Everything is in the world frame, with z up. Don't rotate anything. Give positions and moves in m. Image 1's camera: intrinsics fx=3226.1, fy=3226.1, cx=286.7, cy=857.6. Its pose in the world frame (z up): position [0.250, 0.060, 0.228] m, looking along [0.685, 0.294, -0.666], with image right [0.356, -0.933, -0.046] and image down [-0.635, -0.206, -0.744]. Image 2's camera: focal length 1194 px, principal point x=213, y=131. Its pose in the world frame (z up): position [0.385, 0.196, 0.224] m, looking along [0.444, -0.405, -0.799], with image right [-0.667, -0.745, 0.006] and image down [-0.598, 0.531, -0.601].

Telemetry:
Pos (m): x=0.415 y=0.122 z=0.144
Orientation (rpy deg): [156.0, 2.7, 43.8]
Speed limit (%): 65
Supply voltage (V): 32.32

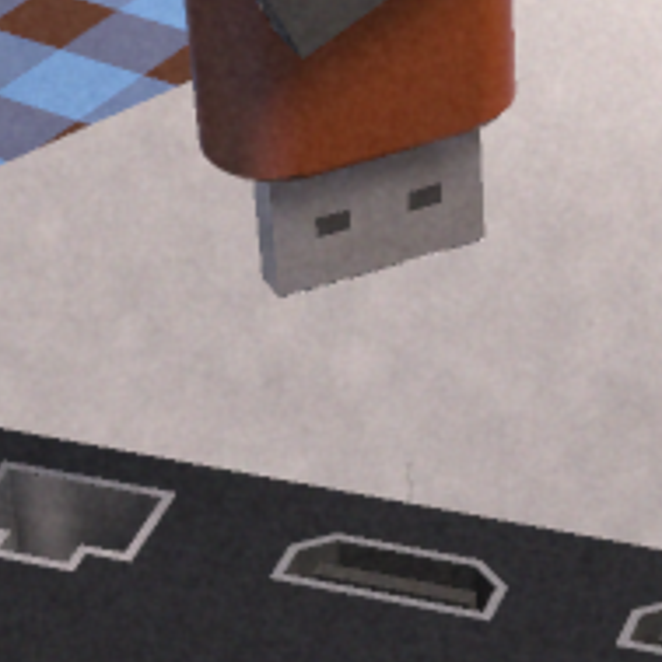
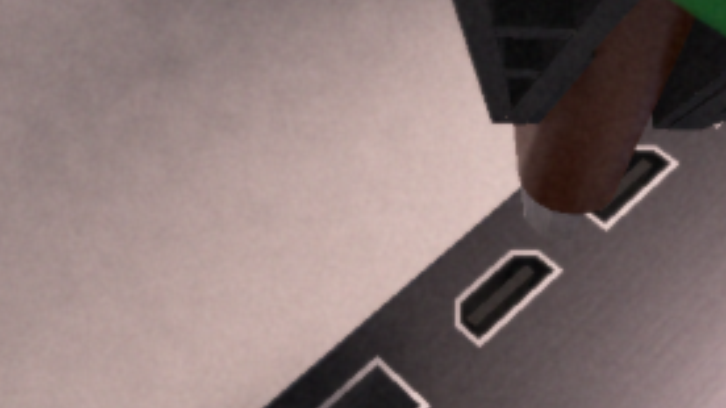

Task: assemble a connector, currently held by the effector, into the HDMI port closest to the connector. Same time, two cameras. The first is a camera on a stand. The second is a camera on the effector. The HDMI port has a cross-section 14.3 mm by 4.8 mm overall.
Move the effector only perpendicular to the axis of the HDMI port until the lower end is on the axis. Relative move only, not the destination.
x=0.000 y=-0.001 z=0.000
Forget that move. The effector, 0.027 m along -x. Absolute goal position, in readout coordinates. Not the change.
x=0.388 y=0.122 z=0.144
